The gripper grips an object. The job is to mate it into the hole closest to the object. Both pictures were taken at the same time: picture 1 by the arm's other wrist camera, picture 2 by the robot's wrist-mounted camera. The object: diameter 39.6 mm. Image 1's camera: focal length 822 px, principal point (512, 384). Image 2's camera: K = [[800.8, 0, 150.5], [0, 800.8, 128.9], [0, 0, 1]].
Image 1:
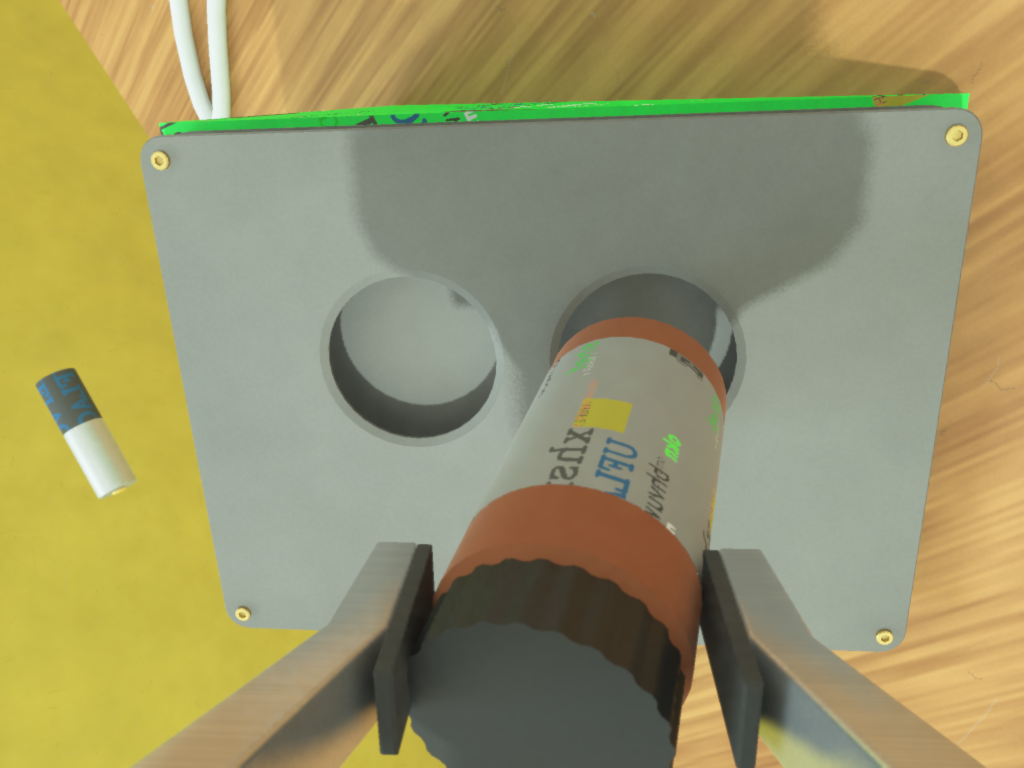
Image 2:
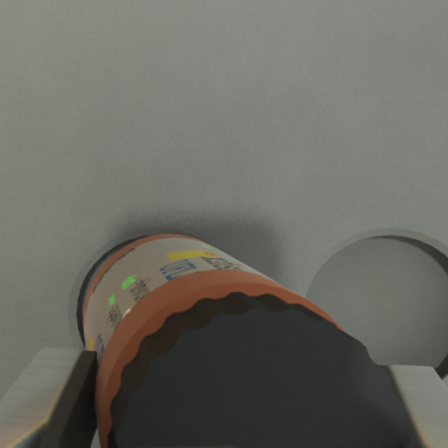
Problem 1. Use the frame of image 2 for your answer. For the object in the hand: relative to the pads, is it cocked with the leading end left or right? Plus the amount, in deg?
Left, 13°
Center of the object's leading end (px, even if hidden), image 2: (166, 317)
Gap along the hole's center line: 11 mm
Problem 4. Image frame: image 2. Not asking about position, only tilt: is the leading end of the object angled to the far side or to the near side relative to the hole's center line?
Far side
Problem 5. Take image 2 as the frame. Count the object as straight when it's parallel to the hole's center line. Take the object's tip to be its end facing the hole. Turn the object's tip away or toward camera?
toward
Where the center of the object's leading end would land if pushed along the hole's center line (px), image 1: (634, 377)
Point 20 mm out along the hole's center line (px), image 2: (153, 347)
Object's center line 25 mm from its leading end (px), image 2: (183, 341)
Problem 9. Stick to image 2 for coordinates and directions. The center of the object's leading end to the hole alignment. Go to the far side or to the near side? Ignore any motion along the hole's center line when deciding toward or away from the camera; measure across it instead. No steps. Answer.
Far side
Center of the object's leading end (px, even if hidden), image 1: (636, 393)
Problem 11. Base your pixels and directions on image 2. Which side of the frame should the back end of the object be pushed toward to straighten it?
Left
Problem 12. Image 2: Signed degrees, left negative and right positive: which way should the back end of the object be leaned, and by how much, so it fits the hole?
-9°
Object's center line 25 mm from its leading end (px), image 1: (617, 455)
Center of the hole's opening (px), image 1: (646, 361)
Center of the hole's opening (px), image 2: (158, 317)
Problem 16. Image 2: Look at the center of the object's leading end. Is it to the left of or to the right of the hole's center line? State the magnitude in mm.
Right, 2 mm
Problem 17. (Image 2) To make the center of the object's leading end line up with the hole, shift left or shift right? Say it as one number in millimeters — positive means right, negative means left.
-2
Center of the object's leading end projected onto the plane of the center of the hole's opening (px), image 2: (168, 302)
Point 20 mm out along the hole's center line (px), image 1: (650, 392)
